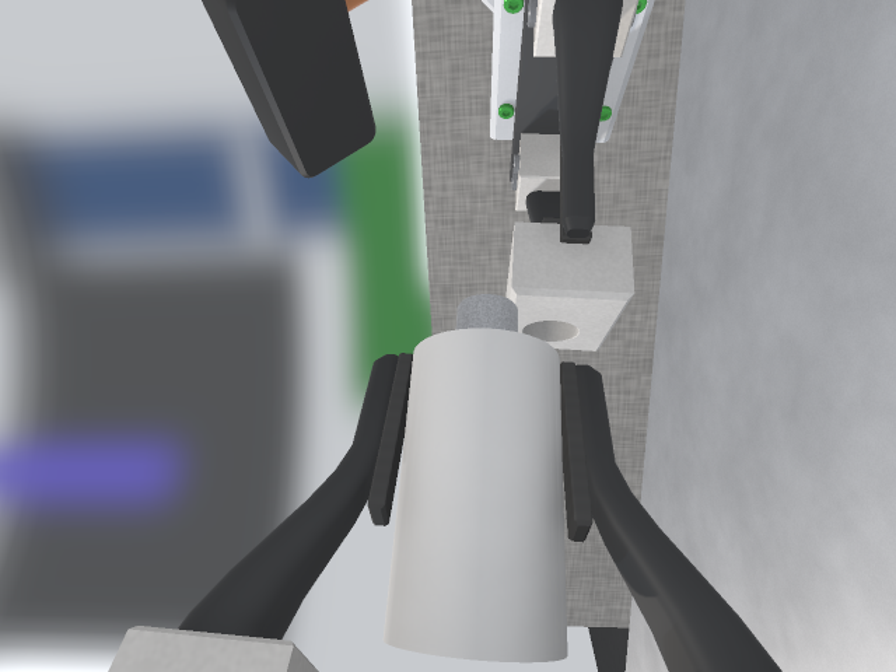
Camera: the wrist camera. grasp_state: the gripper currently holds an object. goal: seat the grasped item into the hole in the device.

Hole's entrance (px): x=550, y=332
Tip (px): x=487, y=308
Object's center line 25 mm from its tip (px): x=482, y=448
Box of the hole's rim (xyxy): [522, 320, 578, 342]
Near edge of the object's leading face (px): x=486, y=294
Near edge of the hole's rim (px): x=552, y=320
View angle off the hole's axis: 67.2°
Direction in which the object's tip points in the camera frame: [0.07, -0.90, 0.42]
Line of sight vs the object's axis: 61.6°
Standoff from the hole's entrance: 6 mm
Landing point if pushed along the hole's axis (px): x=489, y=278
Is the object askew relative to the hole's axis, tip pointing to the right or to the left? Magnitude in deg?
1.4° left
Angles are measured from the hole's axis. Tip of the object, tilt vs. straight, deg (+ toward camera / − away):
-3.1°
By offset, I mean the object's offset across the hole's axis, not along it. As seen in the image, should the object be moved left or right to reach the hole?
Right
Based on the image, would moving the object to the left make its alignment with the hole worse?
Yes
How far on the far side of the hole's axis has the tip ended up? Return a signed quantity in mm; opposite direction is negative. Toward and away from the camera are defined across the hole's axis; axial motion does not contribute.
-24
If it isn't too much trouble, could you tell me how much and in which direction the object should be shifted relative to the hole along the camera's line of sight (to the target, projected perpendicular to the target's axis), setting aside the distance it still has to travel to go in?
24 mm away from the camera
